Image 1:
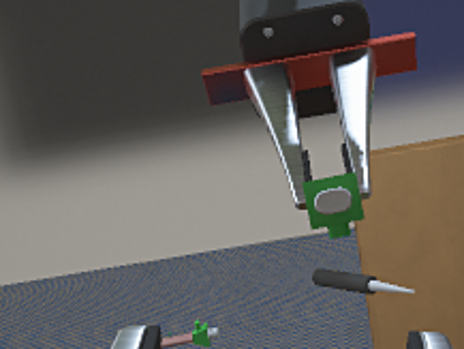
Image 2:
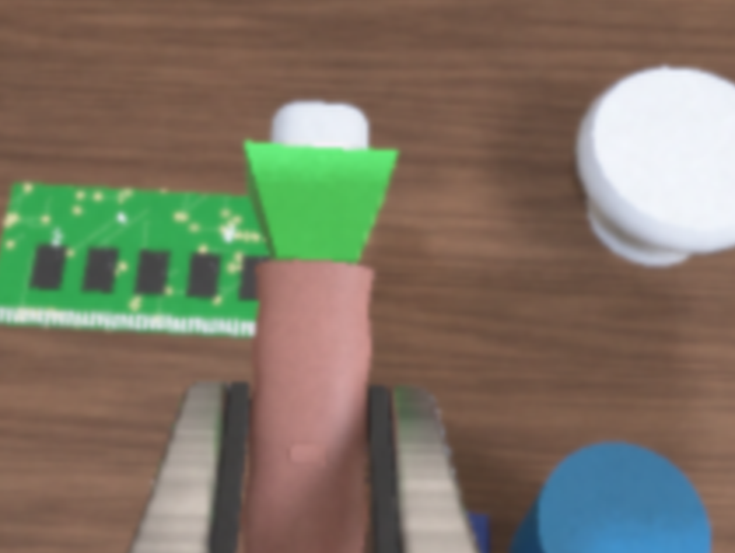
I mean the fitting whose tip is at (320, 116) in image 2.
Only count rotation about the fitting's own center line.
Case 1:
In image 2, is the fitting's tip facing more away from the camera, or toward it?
Away
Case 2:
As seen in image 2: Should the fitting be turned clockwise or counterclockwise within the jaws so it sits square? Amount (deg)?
2 degrees counterclockwise
